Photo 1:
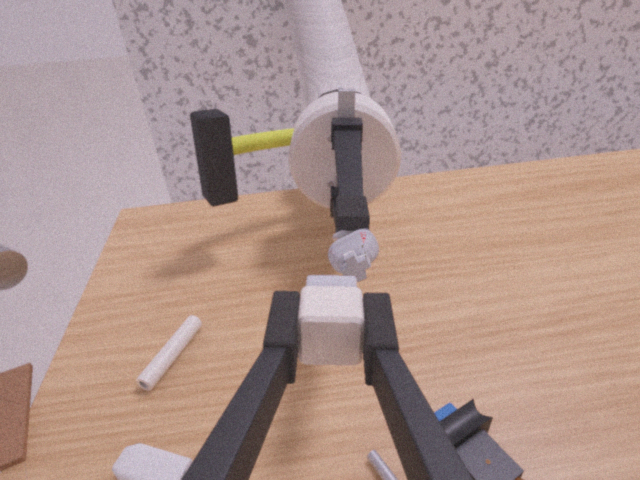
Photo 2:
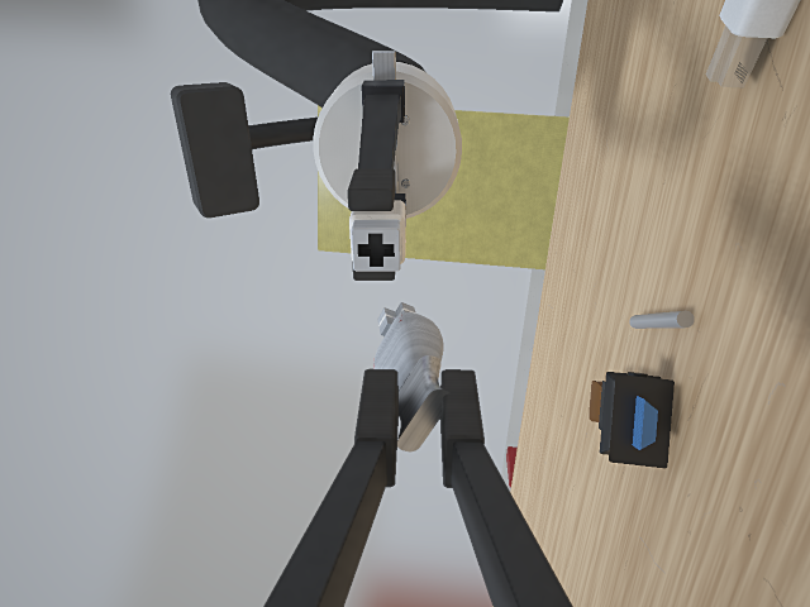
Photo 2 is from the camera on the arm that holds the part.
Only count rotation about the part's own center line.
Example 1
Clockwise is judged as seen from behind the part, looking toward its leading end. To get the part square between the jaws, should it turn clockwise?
no
